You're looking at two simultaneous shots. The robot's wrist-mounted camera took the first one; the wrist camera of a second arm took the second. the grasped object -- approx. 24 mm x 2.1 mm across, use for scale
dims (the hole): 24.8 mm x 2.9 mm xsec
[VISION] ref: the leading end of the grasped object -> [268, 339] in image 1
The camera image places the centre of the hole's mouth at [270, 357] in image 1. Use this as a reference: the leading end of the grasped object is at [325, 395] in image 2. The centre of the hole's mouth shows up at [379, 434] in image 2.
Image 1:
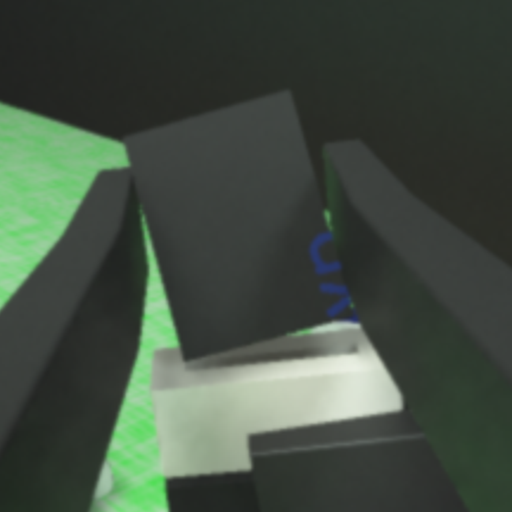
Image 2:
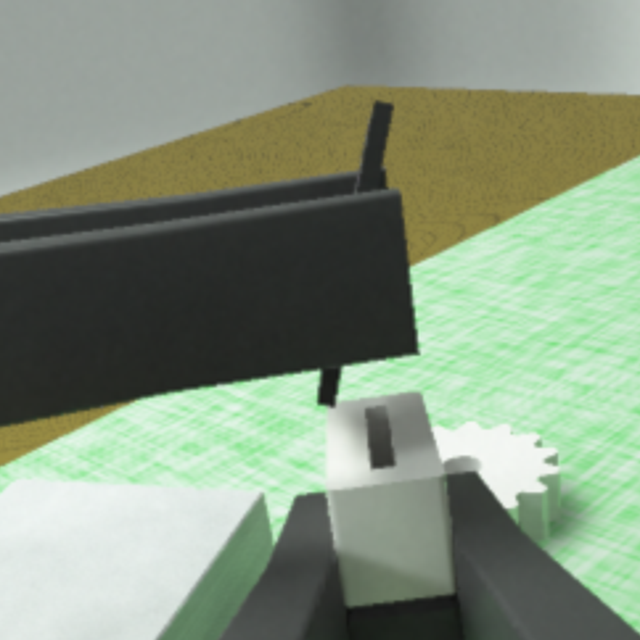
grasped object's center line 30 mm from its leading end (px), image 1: [209, 127]
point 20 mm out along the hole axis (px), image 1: [256, 226]
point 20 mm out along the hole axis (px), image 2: [356, 268]
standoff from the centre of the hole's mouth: 0.57 cm
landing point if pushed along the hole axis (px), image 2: [332, 440]
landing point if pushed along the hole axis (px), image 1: [272, 376]
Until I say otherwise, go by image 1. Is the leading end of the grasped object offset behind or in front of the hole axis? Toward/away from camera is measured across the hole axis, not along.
in front
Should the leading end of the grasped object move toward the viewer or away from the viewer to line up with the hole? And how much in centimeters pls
away, 0.56 cm
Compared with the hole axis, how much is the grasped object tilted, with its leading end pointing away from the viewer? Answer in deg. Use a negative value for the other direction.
-19
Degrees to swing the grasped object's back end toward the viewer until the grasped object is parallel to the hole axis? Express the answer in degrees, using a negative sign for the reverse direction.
19
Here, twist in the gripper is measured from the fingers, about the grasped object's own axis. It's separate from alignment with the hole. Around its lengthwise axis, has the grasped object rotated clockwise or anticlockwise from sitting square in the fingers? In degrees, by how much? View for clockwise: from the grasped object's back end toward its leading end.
clockwise, 2 degrees
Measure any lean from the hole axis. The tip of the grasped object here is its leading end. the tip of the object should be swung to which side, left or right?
left
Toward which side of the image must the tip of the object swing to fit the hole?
Left
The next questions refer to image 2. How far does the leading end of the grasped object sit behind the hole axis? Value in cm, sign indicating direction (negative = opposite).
0.02
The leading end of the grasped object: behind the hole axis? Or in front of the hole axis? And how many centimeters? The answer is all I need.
behind, 0.02 cm
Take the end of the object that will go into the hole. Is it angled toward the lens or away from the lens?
Toward the lens
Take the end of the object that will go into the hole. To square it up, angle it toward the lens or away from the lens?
Away from the lens
